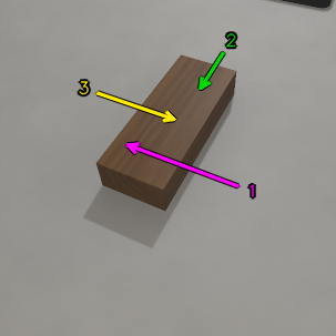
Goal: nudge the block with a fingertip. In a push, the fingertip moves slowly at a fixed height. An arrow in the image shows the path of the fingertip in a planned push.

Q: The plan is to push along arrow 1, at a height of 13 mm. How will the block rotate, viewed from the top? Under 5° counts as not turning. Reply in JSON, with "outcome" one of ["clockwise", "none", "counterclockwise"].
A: {"outcome": "clockwise"}

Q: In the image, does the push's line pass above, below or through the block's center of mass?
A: Below it

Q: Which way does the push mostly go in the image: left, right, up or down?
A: left

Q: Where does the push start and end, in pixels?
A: From (237, 185) to (128, 145)
